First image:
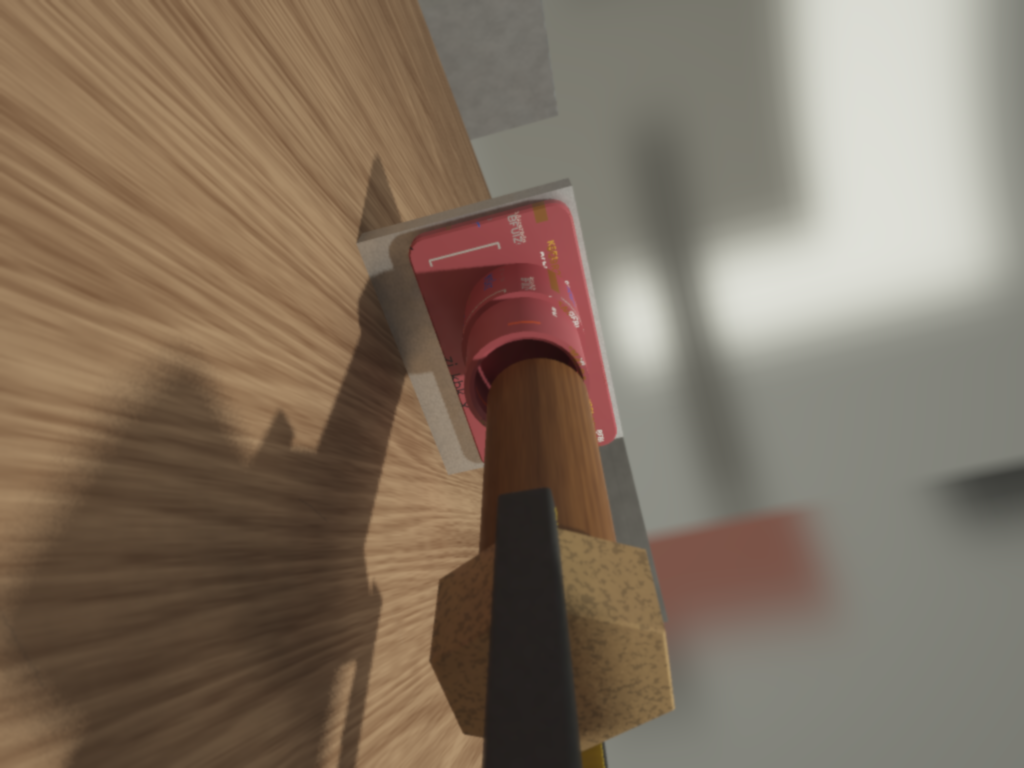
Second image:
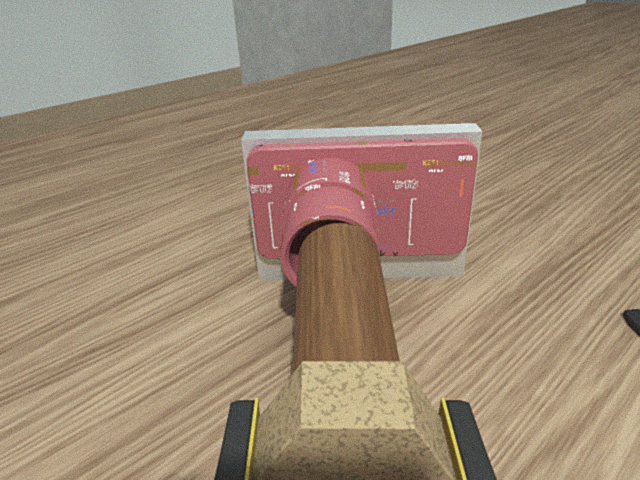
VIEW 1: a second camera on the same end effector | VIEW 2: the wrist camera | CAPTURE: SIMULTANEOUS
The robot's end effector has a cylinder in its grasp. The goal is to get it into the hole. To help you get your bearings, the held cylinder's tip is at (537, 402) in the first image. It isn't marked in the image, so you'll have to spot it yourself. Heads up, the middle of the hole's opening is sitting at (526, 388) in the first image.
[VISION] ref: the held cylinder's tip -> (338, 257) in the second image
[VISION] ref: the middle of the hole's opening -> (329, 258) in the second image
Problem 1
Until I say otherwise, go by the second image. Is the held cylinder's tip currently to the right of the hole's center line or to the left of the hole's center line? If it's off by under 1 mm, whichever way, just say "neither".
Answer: Right
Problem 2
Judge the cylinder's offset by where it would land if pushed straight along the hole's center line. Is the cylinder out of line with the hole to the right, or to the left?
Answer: right
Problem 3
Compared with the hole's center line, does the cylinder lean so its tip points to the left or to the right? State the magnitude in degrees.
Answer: Left, 1 degree
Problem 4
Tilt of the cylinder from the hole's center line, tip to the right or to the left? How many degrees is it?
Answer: Left, 1 degree
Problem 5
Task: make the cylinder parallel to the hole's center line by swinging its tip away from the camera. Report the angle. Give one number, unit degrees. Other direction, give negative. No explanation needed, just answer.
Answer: +1
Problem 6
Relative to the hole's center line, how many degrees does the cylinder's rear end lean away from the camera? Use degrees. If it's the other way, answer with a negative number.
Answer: +1
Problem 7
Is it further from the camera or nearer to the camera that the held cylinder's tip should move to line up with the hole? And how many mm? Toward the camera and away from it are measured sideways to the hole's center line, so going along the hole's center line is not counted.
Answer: Further, 2.6 mm
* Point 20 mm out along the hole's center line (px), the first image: (529, 424)
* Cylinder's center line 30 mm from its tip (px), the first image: (541, 464)
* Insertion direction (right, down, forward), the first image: [-0.02, -0.51, 0.86]
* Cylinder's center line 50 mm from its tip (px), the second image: (345, 350)
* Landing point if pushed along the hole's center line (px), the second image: (338, 253)
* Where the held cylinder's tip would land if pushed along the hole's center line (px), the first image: (537, 396)
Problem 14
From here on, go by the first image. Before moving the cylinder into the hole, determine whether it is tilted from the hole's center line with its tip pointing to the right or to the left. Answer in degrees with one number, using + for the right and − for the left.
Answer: +1
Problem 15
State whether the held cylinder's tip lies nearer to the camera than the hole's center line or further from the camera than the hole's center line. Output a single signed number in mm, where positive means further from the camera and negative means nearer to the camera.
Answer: +3.1
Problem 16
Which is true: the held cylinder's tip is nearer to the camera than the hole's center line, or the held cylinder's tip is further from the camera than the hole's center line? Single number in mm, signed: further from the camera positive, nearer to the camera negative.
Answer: +3.1
